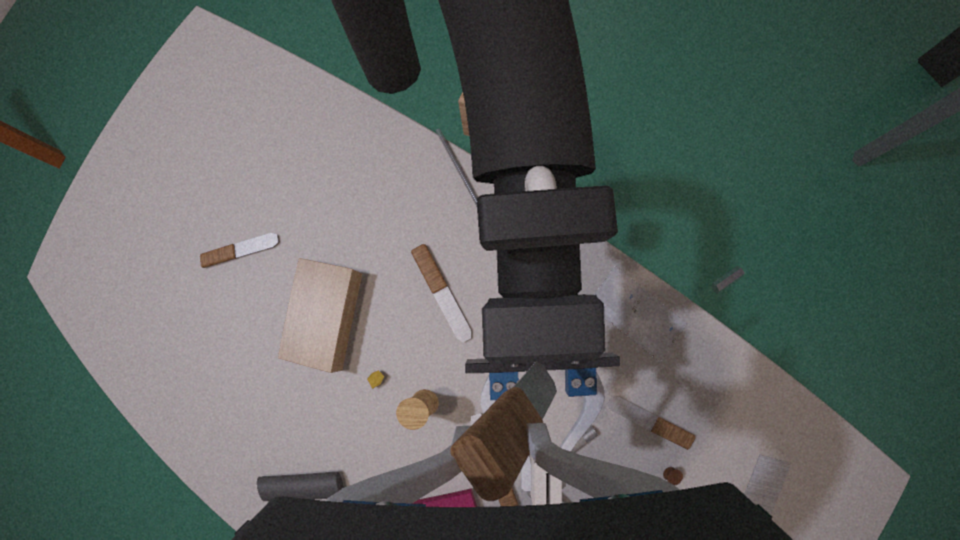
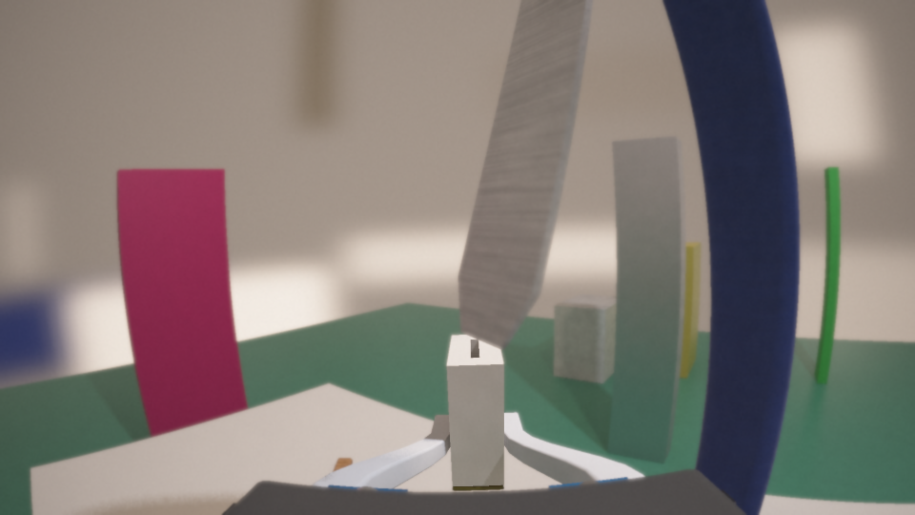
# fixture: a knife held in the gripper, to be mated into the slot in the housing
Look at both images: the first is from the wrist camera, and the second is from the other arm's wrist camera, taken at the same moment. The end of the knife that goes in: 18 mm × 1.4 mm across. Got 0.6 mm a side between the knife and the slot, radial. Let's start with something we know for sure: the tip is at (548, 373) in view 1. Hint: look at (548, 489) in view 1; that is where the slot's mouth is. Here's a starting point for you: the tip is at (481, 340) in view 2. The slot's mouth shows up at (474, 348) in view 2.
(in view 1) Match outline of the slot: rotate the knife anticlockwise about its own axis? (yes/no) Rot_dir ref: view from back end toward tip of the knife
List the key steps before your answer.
Across its tip, its midline runs from (542, 365) to (553, 382)
Matched to the slot, that would run from (548, 363) to (548, 383)
So it's rolled about 32° anticlockwise
Answer: no

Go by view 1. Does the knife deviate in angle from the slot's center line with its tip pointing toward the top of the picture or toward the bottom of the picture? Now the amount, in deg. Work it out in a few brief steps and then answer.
Tip at (548, 373)
50 mm back along its center line: (529, 401)
If it were straight, that would be at (562, 383)
The difference has a component of 17.6 px toward the bottom of the picture
At about 2.49 px/mm, that's 17.6 / 2.49 = 7.1 mm
Its back end leans asin(7.1 / 50) = 8° that way, so its tip points toward the top of the picture
Answer: 8° up

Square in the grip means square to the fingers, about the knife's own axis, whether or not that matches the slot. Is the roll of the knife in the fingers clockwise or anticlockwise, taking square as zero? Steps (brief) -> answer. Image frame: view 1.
Across its tip, its midline runs from (542, 365) to (553, 382)
Square in the fingers, that would run from (548, 363) to (548, 383)
So it's rolled about 33° anticlockwise
Answer: anticlockwise

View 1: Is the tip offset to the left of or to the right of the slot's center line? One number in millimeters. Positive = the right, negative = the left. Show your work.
Tip at (548, 373), slot at (548, 489)
Gap along the axis ≈ 21.3 mm
Pushed straight in, it lands at (544, 370)
Its miss has a component of 5.6 px to the left
Scale that way ≈ 1.81 px/mm
Offset = 5.6 / 1.81 = 3.1 mm
Answer: -3.1

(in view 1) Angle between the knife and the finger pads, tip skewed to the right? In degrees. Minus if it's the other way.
+15

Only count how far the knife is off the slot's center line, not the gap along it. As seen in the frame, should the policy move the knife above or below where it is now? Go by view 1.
Below

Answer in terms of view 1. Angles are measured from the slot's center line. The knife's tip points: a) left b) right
b

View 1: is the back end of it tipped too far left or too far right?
left
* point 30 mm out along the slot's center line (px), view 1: (554, 507)
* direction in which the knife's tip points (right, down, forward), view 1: [0.29, -0.01, 0.96]
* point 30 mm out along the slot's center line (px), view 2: (471, 247)
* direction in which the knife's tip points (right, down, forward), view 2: [-0.23, 0.97, -0.04]
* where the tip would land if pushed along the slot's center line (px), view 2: (483, 470)

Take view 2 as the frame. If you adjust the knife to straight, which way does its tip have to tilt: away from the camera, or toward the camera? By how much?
Away from the camera, 8 degrees

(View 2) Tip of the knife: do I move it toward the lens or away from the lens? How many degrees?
Away from the lens, 8°
